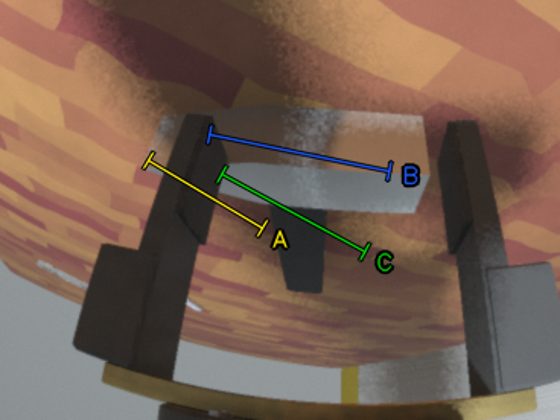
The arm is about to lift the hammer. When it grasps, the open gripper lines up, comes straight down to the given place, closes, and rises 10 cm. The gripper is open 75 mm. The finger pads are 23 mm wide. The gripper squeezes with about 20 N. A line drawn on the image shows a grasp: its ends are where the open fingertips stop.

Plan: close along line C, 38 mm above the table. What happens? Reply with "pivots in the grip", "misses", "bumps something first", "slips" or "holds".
misses
